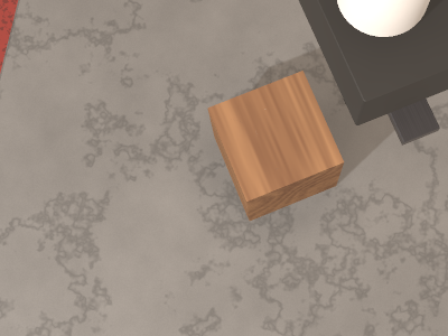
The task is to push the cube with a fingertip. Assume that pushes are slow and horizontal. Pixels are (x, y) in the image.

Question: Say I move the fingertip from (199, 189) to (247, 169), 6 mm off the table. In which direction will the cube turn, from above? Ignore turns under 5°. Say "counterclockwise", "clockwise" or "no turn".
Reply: no turn

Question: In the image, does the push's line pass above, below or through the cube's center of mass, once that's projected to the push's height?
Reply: Through it

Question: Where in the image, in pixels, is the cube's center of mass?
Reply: (275, 148)

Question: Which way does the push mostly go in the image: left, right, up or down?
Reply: right
